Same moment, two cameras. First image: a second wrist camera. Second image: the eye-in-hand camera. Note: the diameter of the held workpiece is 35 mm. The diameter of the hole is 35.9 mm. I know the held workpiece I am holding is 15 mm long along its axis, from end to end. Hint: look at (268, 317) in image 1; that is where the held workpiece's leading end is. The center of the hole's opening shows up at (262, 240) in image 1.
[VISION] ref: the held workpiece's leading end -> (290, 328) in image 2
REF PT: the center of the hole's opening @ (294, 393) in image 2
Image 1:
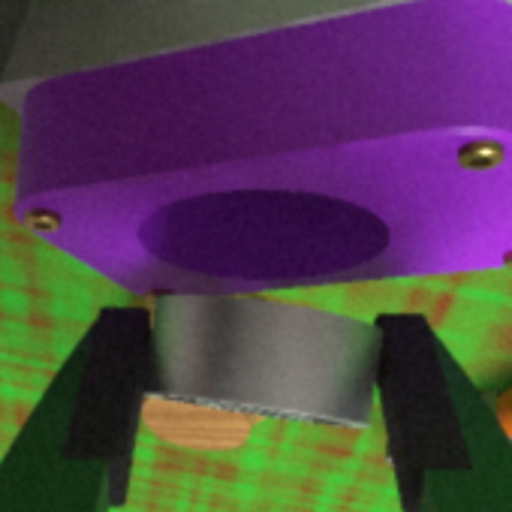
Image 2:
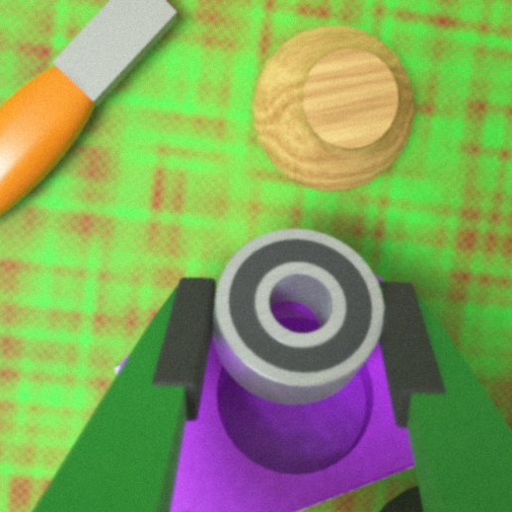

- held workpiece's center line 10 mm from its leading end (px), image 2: (297, 311)
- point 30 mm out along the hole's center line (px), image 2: (299, 375)
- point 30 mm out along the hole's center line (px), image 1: (259, 449)
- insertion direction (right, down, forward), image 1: [0.03, -0.96, 0.27]

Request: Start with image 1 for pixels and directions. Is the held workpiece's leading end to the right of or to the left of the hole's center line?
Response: right

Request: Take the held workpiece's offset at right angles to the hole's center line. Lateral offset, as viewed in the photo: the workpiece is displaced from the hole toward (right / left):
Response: Right
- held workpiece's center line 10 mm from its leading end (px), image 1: (258, 381)
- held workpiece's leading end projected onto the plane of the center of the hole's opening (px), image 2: (289, 334)
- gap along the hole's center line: 7.5 mm
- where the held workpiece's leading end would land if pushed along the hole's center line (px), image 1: (268, 271)

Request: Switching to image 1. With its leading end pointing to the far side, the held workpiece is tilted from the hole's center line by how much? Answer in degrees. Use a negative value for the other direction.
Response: -9

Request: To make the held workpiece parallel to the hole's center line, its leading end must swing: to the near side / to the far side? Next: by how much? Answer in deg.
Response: far side, 9 deg
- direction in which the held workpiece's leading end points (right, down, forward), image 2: [-0.09, 0.39, 0.91]

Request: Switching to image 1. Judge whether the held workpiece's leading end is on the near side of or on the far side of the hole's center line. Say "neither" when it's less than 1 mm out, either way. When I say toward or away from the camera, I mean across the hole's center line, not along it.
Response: far side

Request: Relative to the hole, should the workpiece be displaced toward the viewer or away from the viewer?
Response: Toward the viewer

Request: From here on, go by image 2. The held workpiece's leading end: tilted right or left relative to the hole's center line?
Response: left
